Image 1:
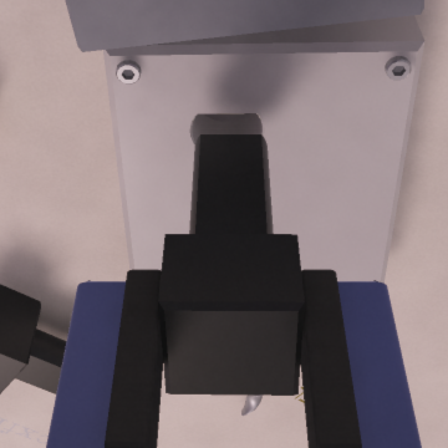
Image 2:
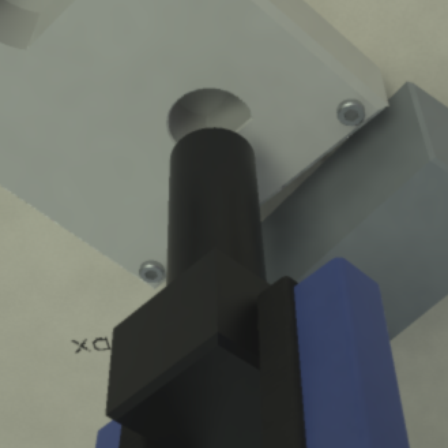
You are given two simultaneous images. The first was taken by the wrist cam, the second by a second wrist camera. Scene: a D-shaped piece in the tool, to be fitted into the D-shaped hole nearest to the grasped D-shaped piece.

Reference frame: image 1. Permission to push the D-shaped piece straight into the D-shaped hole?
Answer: No. Tilt the D-shaped piece's tail end 3 deg farther from the camera, pivoting on its tip. Move the D-shaped piece 0.8 mm left and 1.8 mm farther from the camera. Then slide it straight in.
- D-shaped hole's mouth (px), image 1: x=227, y=131
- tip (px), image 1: x=231, y=151
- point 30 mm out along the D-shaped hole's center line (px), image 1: x=228, y=221
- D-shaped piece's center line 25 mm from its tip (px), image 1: x=231, y=227
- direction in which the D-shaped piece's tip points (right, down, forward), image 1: [0.03, -0.56, 0.83]
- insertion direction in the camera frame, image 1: [0.02, -0.60, 0.80]
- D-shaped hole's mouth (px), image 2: x=210, y=124
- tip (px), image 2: x=212, y=161
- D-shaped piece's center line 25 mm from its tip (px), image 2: x=215, y=256
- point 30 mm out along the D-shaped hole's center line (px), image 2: x=205, y=227
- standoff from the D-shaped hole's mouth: 9.6 mm
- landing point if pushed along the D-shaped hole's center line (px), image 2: x=213, y=132
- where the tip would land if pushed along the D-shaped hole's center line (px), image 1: x=230, y=125
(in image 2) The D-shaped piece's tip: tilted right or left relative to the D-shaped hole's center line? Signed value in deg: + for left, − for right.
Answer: 3
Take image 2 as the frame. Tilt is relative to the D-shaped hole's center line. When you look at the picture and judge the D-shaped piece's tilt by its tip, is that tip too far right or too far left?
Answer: The tip is too far left.
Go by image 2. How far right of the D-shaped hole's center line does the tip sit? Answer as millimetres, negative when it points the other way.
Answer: 0.8
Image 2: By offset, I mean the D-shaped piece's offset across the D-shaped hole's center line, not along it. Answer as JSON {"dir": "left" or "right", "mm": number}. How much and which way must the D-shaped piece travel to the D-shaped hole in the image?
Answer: {"dir": "left", "mm": 0.8}
